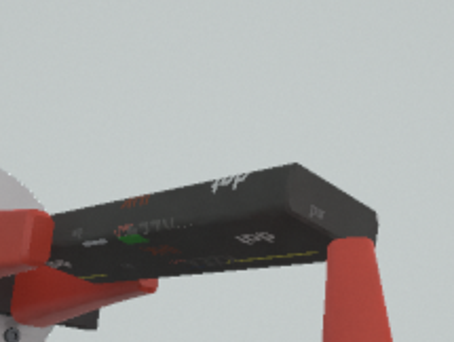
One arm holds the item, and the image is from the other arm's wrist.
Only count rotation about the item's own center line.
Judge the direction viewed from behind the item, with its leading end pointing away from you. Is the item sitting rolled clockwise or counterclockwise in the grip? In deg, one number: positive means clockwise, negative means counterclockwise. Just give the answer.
-7
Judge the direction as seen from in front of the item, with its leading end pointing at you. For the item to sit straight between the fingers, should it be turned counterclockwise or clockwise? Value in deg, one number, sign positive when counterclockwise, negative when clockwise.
7
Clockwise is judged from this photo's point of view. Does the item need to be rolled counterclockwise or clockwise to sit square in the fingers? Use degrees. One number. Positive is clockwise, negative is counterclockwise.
-7
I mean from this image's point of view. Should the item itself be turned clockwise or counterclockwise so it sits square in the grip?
Counterclockwise
